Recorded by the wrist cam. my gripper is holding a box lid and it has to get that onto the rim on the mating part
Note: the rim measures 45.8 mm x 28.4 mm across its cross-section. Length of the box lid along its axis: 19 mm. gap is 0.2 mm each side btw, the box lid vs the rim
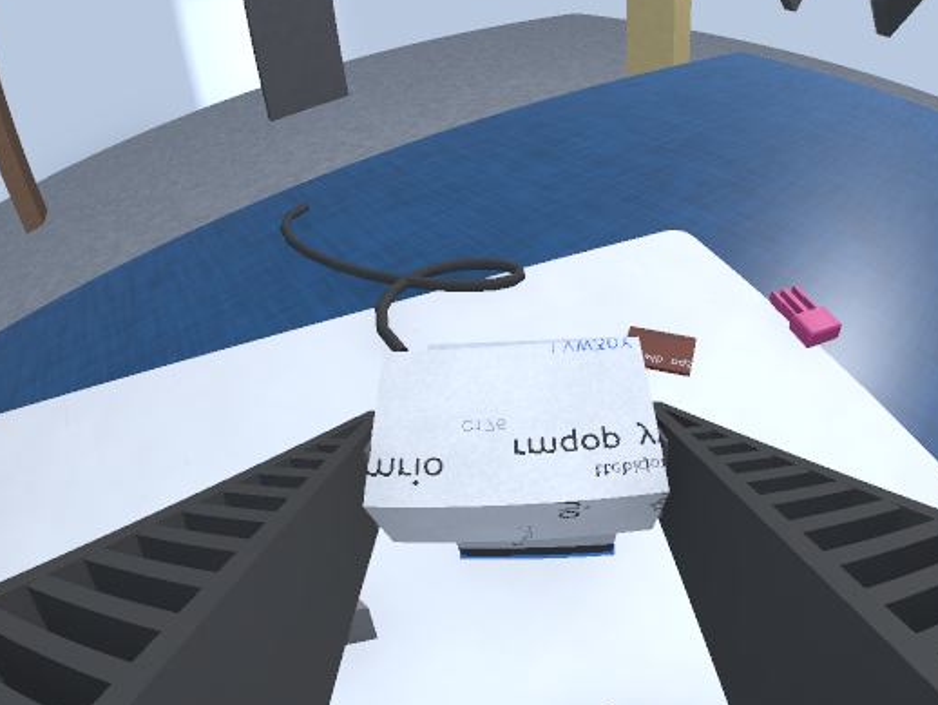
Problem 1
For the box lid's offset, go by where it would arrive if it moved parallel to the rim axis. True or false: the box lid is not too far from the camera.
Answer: True
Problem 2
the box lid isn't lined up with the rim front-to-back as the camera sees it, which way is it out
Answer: forward, toward the camera
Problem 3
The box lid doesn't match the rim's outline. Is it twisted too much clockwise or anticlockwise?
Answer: anticlockwise
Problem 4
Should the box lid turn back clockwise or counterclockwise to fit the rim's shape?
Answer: clockwise
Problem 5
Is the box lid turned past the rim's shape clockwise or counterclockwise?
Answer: counterclockwise
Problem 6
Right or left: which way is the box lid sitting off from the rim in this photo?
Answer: left
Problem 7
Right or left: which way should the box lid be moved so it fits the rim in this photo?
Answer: right
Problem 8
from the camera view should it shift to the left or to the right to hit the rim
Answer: to the right
